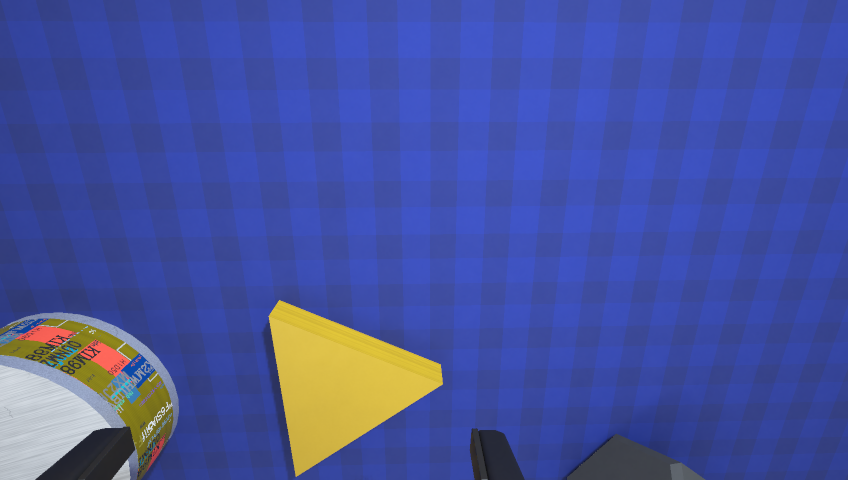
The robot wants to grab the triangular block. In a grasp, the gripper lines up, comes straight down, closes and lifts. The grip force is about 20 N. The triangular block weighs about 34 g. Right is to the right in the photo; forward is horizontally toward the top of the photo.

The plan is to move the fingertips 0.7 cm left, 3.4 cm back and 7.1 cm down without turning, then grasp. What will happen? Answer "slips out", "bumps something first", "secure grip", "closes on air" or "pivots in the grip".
bumps something first
